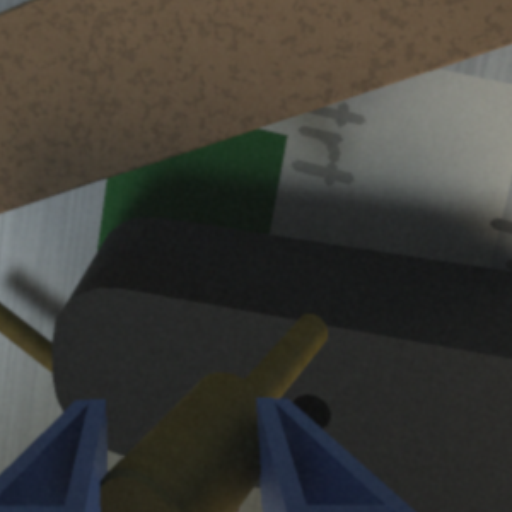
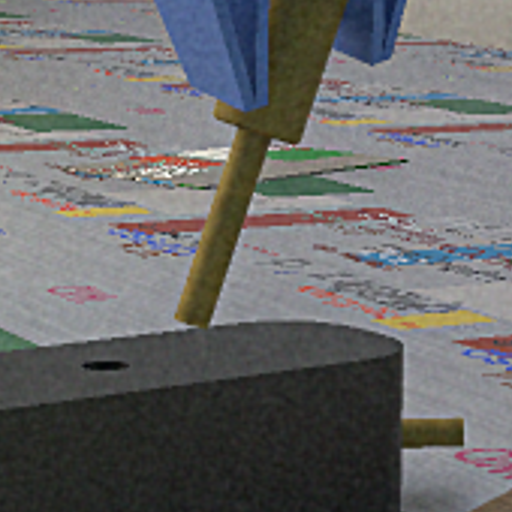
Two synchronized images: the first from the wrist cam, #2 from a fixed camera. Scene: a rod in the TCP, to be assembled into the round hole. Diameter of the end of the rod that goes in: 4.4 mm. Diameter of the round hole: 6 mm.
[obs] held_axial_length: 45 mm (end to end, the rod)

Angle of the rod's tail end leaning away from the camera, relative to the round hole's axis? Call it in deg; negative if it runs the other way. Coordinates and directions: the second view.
4

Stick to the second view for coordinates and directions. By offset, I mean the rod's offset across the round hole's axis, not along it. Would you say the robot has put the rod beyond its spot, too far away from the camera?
No

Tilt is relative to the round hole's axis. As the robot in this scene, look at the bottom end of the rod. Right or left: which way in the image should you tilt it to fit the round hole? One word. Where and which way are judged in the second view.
right

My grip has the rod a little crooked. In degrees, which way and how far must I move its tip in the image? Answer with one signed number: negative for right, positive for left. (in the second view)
-18°
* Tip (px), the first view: (312, 329)
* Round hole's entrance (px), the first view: (310, 412)
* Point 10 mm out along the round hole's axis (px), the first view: (305, 461)
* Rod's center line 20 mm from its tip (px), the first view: (252, 400)
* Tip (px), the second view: (191, 323)
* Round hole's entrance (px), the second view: (105, 365)
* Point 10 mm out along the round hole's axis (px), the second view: (105, 288)
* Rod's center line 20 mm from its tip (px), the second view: (243, 167)
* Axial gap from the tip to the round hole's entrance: 8.6 mm
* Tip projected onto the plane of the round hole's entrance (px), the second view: (190, 393)
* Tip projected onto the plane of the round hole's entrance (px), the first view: (316, 294)

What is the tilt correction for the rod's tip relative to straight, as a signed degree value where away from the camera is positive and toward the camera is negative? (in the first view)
-6°

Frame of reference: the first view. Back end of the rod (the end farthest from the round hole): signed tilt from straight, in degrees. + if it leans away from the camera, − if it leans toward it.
-6°
